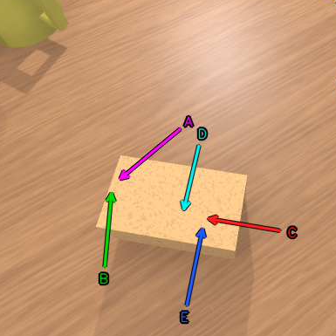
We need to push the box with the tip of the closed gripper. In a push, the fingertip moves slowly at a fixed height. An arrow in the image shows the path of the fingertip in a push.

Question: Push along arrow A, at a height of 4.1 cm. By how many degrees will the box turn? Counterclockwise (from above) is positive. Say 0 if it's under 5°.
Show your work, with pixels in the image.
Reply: The push goes from (179, 129) to (120, 178).
In the image, it goes mostly left.
The center of mass is at (179, 209). Projected to the push's height, it's at (176, 203).
The push's line passes above the center of mass.
Pushing left, above the center of mass, turns it counterclockwise.
Answer: 21
